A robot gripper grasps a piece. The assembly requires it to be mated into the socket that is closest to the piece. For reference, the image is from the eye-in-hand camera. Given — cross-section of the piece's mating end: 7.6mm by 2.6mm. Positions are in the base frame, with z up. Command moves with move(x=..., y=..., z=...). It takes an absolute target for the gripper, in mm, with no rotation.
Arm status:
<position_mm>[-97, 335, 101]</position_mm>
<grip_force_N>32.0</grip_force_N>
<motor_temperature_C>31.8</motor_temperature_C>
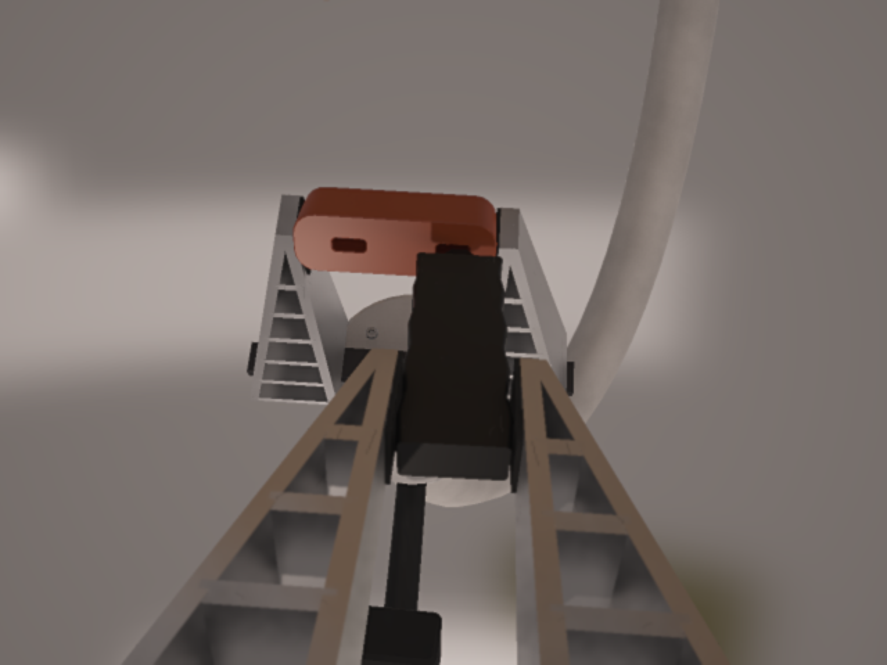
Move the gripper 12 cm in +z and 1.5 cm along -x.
move(x=-112, y=335, z=221)
